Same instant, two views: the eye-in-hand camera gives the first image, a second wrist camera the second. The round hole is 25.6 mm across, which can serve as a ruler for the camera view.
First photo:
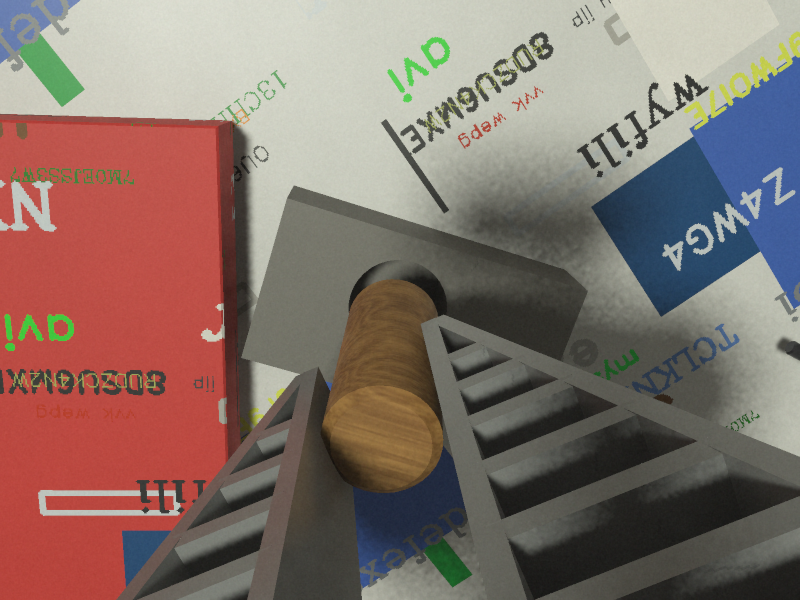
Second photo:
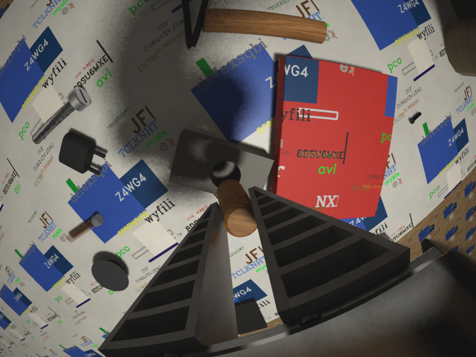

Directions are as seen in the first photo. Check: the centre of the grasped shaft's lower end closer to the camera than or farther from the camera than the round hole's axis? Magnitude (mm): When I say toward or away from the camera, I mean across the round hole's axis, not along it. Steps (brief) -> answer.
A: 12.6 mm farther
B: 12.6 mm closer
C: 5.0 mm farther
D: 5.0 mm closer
The first photo: tip at (393, 318), round hole at (397, 308)
The second photo: tip at (229, 191), round hole at (225, 175)
Let g be the gap along the axis, d the offset away from the first photo's camera, and s the offset to the right in the first photo
s ≈ -1.5 mm
In the first photo it looks 2.2 mm out along the axis: 0.29 g + 0.96 d + 0.01 s = 2.2
In the second photo it looks 12.2 mm out along the axis: 0.32 g - 0.94 d + 0.1 s = 12.2
Solving: g = 24.0 mm, d = -5.0 mm
Answer: D
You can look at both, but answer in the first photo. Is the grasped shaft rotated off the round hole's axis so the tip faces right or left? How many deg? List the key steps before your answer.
Tip at (393, 318)
50 mm back along its center line: (382, 428)
If it were straight, that would be at (407, 405)
The difference has a component of 28.5 px left
At about 5.91 px/mm, that's 28.5 / 5.91 = 4.8 mm
Its tail end leans asin(4.8 / 50) = 6° that way, so its tip points right
Answer: 6 degrees right
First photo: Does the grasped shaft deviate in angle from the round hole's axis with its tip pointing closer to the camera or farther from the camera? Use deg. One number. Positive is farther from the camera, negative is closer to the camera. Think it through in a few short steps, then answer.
Tip at (393, 318)
50 mm back along its center line: (382, 428)
If it were straight, that would be at (407, 405)
The difference has a component of 18.4 px farther from the camera
At about 5.44 px/mm, that's 18.4 / 5.44 = 3.4 mm
Its tail end leans asin(3.4 / 50) = 4° that way, so its tip points closer to the camera
Answer: -4
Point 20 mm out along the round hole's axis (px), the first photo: (402, 332)
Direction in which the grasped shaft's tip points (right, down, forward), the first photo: [0.03, -0.35, 0.94]
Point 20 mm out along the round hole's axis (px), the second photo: (226, 184)
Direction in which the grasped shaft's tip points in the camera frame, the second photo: [-0.17, -0.26, 0.95]
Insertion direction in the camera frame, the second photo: [-0.09, -0.34, 0.94]
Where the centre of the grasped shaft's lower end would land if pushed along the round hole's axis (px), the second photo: (228, 180)
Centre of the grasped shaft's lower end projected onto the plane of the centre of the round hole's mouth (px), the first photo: (389, 291)
